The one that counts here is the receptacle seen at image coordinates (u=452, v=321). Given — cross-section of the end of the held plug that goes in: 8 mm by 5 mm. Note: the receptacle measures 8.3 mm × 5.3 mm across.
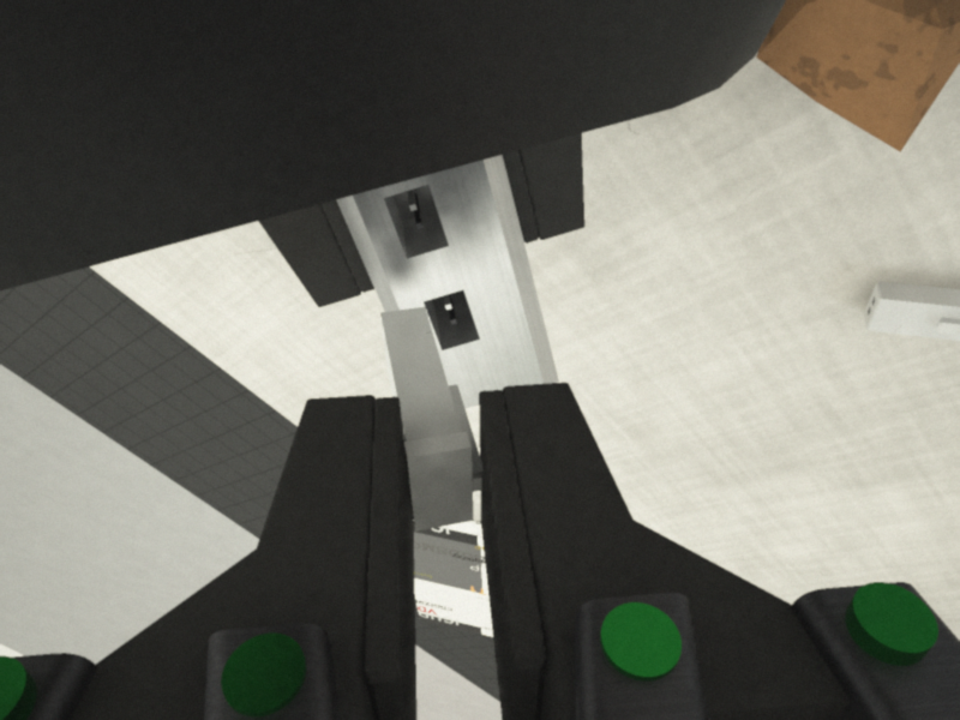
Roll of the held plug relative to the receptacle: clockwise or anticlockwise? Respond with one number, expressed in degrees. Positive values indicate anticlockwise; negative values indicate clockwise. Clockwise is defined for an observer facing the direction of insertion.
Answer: -14
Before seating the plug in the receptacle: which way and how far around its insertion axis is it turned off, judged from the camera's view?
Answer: clockwise 14°
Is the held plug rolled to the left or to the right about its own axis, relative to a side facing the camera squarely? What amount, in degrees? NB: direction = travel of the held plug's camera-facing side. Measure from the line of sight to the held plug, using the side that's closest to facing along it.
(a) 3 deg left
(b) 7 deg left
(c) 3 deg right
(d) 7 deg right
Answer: d
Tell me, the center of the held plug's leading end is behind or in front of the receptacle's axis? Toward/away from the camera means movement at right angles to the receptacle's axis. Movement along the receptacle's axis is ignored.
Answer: in front
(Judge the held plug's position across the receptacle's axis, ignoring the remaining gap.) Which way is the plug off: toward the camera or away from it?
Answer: Toward the camera, 5.1 mm.
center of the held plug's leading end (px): [405, 337]
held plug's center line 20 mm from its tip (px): [434, 458]
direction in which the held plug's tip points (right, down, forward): [-0.22, -0.59, 0.78]
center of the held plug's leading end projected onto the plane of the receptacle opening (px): [401, 294]
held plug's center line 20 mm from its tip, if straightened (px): [417, 464]
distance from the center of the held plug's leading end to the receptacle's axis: 7.9 mm
